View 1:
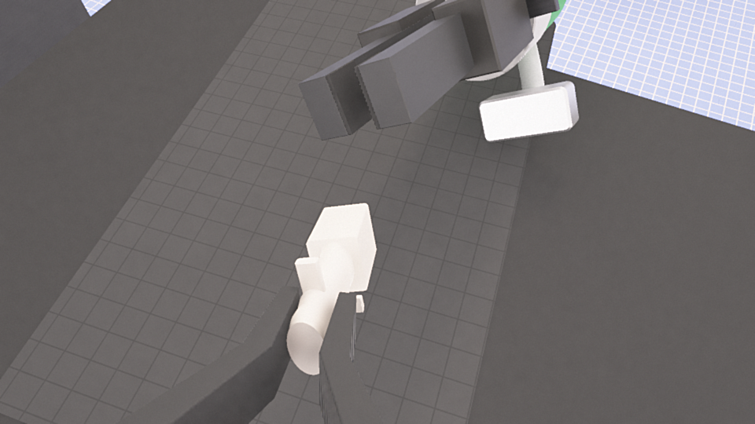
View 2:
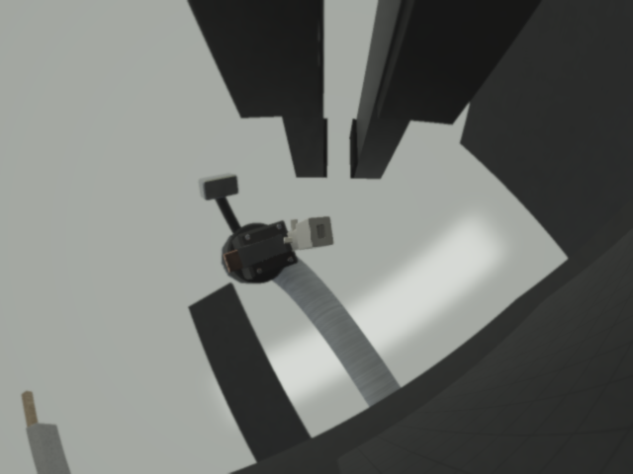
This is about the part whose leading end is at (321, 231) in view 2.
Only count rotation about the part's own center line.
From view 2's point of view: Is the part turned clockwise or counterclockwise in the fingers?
clockwise
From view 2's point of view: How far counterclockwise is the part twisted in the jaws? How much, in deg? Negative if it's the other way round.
-12
